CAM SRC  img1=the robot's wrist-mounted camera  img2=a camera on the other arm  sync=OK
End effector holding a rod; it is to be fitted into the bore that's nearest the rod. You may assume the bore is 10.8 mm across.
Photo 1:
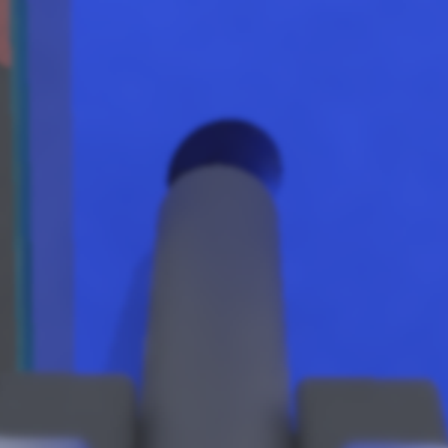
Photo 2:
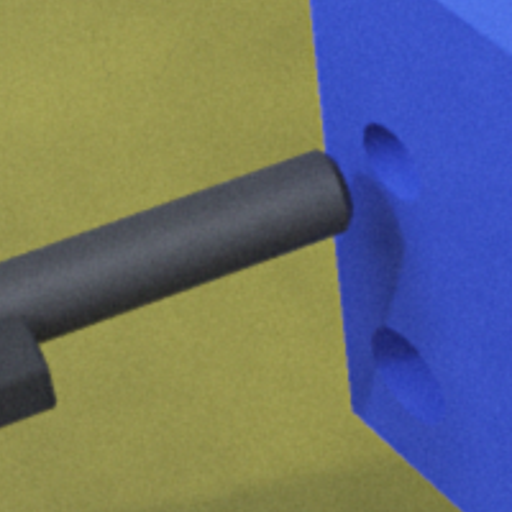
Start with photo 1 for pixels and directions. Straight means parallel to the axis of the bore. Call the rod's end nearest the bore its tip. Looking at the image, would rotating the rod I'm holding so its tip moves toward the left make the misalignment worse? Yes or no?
No
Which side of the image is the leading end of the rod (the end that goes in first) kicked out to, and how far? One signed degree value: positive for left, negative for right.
-15.3°
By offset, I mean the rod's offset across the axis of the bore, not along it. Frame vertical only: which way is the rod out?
Toward the bottom
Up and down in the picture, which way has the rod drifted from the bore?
Down
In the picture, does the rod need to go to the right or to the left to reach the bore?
It needs to go to the right.
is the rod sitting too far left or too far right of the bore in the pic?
too far left
